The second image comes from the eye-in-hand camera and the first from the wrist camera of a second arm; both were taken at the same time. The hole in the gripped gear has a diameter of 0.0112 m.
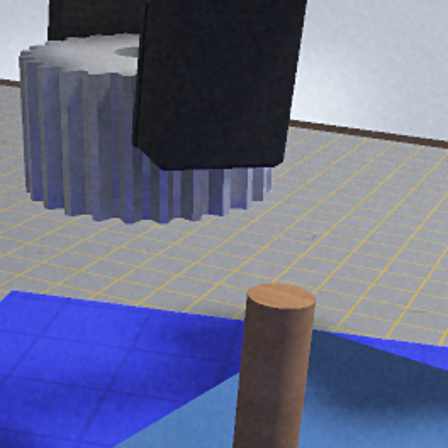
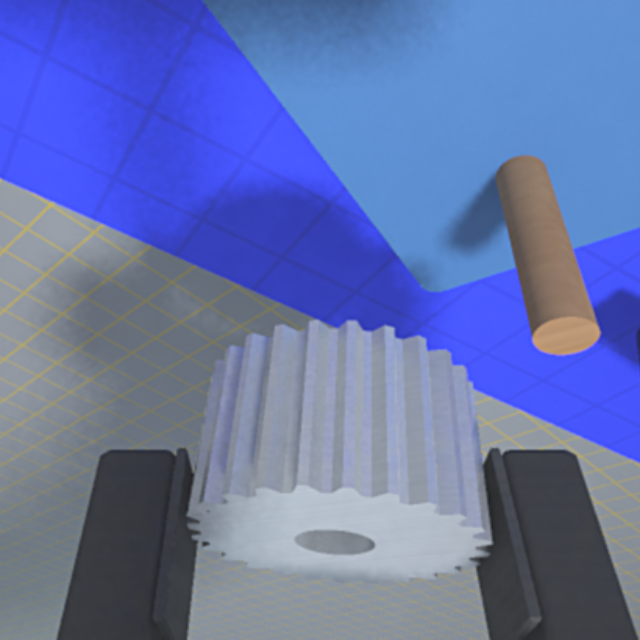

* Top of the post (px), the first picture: [281, 295]
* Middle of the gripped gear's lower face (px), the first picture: [148, 184]
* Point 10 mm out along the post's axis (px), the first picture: [288, 231]
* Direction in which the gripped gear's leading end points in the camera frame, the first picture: [0.01, 0.92, 0.38]
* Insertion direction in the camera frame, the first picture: [-0.05, 0.93, 0.36]
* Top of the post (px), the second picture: [565, 336]
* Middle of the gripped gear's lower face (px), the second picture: [339, 392]
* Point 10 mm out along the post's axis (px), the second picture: [581, 392]
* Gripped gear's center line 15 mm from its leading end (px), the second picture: [336, 486]
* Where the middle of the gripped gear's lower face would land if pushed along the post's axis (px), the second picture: [341, 353]
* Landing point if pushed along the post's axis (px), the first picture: [146, 226]
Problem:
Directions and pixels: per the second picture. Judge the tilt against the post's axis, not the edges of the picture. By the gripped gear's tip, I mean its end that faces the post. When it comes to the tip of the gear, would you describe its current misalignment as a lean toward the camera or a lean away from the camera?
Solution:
Toward
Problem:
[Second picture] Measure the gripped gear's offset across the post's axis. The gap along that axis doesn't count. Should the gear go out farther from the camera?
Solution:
No
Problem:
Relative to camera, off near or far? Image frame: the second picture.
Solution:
Far
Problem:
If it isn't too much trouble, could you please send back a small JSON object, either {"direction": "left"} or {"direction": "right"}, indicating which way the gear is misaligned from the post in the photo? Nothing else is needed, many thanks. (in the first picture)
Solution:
{"direction": "left"}
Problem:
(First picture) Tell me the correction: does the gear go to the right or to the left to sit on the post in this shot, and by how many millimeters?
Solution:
To the right, 22 millimeters
